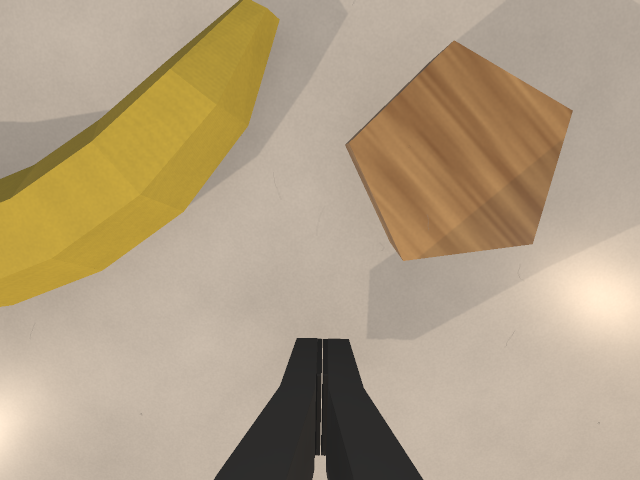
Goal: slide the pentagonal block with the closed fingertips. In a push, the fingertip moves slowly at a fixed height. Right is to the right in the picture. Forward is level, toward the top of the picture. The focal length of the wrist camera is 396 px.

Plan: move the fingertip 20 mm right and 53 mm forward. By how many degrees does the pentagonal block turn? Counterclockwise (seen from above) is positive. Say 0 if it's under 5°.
-17

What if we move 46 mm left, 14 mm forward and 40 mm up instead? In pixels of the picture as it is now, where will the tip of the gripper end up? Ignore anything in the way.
[55, 427]

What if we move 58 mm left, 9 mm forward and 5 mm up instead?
[101, 351]

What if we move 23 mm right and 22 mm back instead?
[401, 443]

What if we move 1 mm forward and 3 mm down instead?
[322, 365]
